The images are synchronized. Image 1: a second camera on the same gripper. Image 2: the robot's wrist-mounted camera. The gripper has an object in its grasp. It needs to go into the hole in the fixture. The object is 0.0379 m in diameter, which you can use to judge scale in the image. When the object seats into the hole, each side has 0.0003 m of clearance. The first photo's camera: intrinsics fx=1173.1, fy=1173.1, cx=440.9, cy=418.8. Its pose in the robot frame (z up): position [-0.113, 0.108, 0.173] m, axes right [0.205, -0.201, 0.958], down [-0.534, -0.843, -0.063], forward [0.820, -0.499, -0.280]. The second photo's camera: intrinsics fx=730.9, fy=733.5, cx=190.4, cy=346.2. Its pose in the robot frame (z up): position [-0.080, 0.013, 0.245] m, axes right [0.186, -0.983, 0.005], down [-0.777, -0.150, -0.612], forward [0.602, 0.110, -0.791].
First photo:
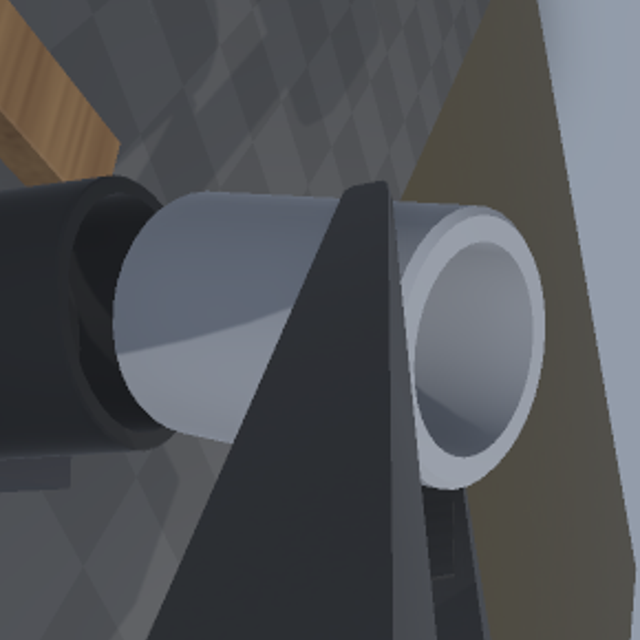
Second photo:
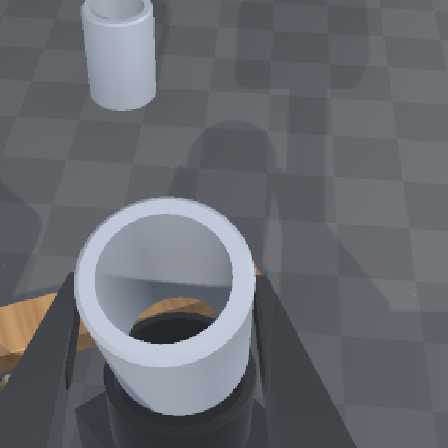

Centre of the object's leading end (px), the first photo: [209, 314]
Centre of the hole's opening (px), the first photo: [138, 313]
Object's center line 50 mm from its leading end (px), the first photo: [476, 350]
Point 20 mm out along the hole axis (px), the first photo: [251, 302]
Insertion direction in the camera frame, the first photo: [-0.96, 0.06, 0.28]
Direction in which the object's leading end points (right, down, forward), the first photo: [-0.82, -0.15, 0.55]
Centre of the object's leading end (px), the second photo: [179, 346]
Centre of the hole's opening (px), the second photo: [180, 369]
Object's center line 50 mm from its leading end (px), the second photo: [163, 277]
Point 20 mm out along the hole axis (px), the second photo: [179, 325]
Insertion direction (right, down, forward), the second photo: [0.00, 0.61, 0.79]
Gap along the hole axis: 0.013 m
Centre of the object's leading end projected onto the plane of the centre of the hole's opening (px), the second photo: [180, 375]
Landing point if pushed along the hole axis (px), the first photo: [133, 321]
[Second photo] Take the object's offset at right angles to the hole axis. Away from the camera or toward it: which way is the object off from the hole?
toward
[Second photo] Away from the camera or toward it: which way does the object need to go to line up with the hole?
away
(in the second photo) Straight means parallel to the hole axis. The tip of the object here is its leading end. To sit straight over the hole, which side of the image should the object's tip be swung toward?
Left
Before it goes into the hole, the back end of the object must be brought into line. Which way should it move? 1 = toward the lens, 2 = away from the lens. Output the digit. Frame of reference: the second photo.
2
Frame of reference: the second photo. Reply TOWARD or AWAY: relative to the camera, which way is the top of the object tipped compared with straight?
TOWARD
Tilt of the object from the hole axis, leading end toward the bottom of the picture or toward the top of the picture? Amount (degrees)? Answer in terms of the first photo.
Up, 9°
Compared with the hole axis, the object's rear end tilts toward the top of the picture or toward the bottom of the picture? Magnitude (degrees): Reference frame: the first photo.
Down, 9°
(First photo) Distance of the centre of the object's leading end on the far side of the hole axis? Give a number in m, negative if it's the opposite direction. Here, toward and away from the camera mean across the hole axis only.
-0.002
